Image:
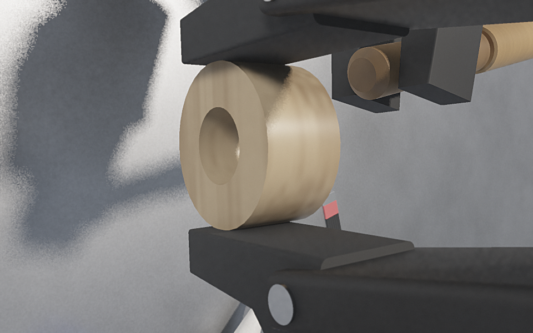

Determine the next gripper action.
Swing the held collar's tail end 12 deg down in the image and 3 deg towards the camera, pivoting on its leading end. Move the held collar 8.6 mm up in the image and 2.0 mm away from the camera. Then guide it straight on.
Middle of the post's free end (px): [362, 75]
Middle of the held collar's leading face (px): [287, 143]
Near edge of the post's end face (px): [375, 71]
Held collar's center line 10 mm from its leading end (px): [238, 145]
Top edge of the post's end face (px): [357, 58]
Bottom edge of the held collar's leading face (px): [295, 220]
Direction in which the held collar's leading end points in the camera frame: [0.81, -0.05, 0.59]
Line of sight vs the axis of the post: 39 deg
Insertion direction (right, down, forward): [0.74, -0.25, 0.63]
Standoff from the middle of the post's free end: 25.9 mm
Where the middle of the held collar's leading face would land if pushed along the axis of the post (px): [380, 115]
